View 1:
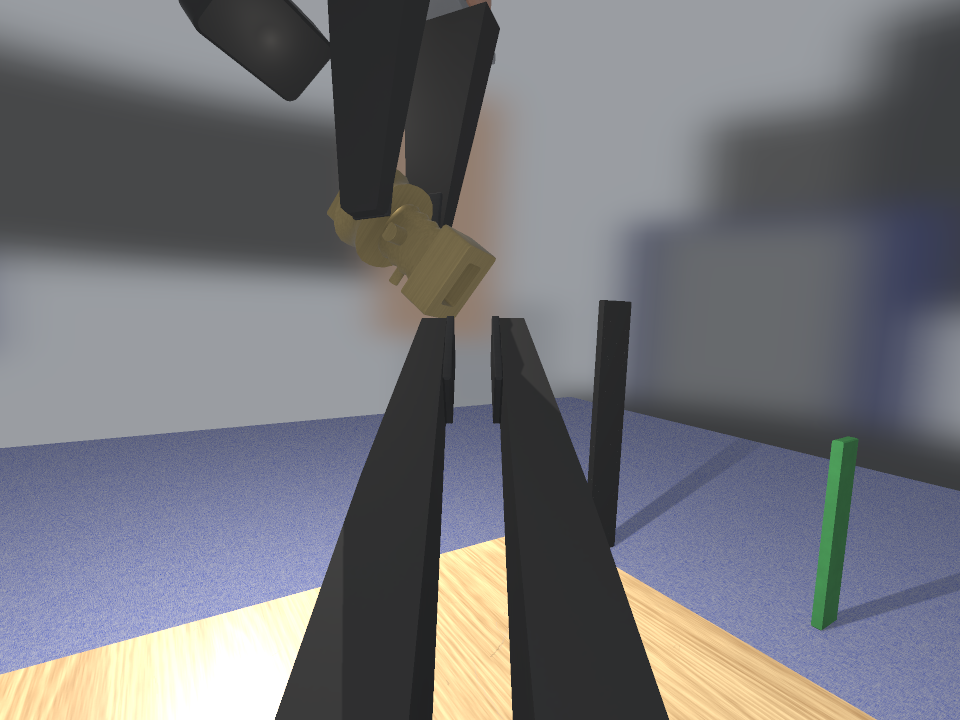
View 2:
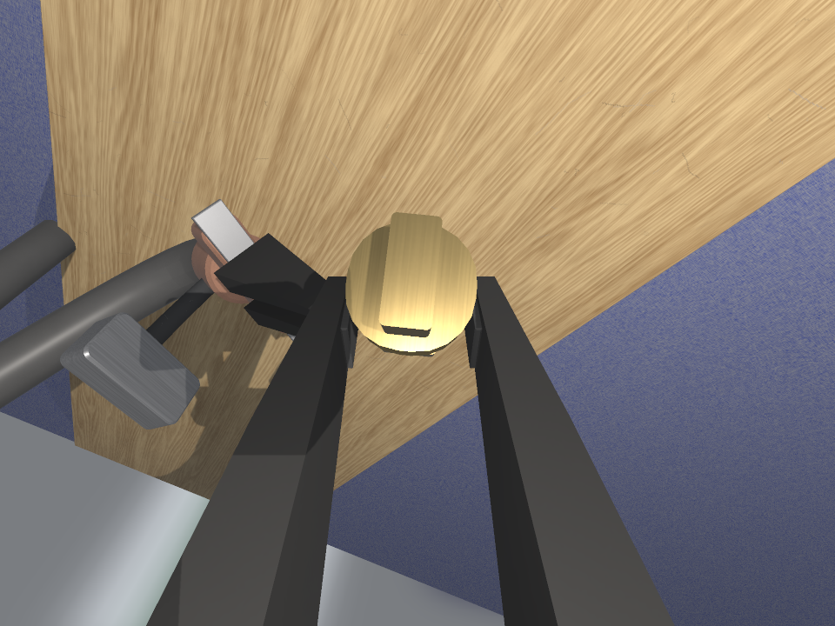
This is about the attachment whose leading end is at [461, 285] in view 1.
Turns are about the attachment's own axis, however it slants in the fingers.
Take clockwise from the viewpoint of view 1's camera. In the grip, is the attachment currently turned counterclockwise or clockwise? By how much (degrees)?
counterclockwise, 6 degrees

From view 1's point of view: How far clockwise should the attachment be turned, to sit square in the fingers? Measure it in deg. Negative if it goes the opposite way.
6

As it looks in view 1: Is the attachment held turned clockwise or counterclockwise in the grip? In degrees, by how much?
counterclockwise, 6 degrees

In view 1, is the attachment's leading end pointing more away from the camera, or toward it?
toward
